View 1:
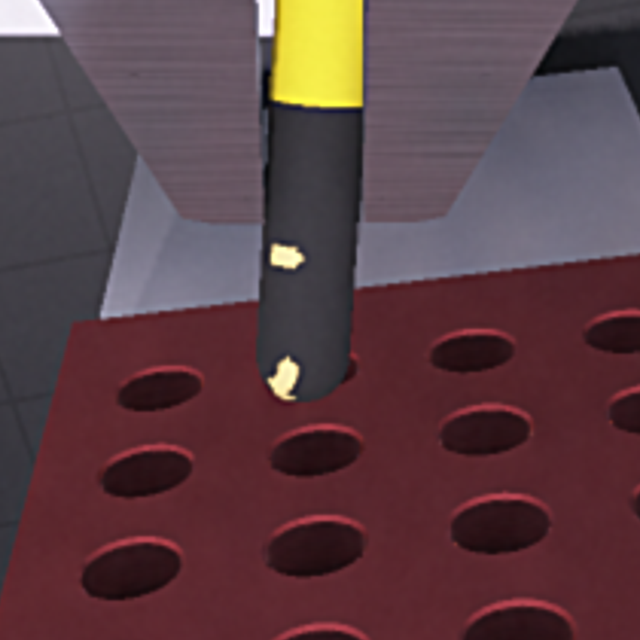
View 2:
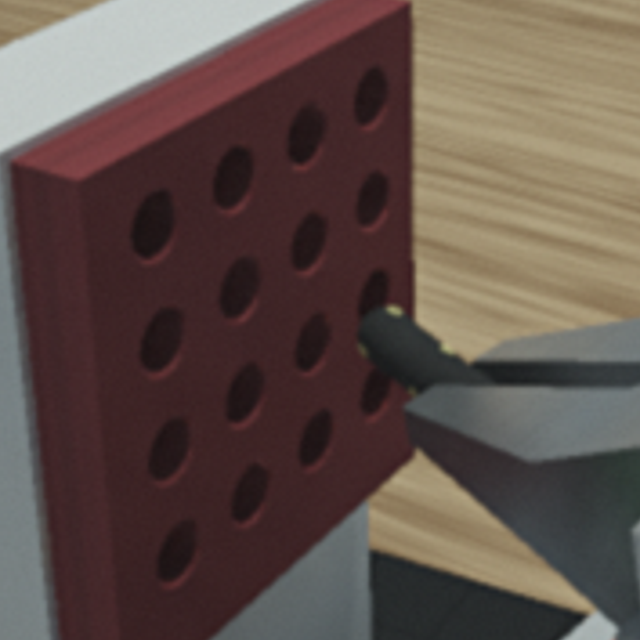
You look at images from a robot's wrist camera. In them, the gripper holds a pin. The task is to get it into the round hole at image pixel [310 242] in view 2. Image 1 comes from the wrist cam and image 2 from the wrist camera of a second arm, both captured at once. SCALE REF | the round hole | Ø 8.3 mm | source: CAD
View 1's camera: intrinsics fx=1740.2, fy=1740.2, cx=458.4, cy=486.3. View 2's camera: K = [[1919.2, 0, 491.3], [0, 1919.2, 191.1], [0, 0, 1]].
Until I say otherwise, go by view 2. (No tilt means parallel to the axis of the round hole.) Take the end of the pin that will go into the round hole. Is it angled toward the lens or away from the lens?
Away from the lens

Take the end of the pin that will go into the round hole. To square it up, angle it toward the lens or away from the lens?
Toward the lens

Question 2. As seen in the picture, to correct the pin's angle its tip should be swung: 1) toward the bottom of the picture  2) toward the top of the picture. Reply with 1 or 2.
1

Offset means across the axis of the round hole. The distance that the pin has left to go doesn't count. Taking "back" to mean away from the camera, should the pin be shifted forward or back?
forward

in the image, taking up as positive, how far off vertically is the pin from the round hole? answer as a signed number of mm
-7.9 mm
